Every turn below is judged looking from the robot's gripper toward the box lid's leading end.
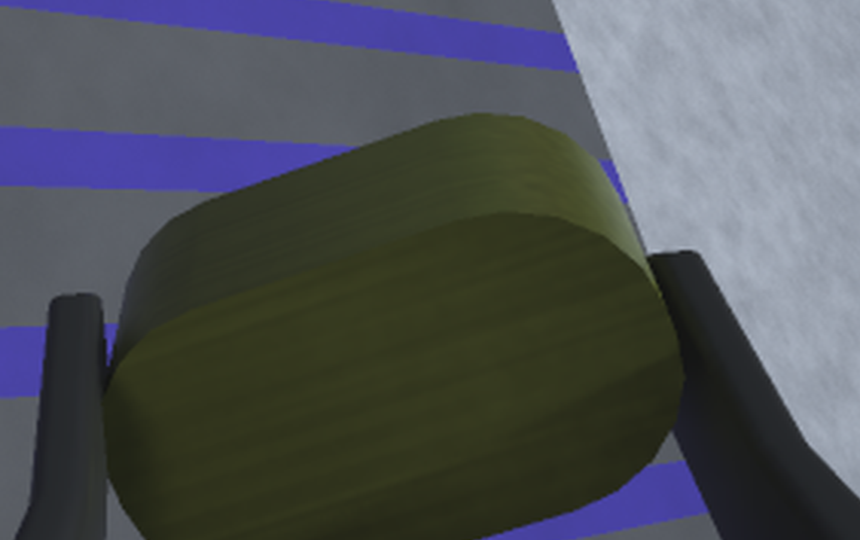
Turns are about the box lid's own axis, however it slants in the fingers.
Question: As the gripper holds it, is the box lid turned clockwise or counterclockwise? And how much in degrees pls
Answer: counterclockwise, 19°
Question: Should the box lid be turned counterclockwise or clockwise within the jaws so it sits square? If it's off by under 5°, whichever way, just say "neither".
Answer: clockwise
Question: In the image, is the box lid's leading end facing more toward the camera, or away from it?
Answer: away
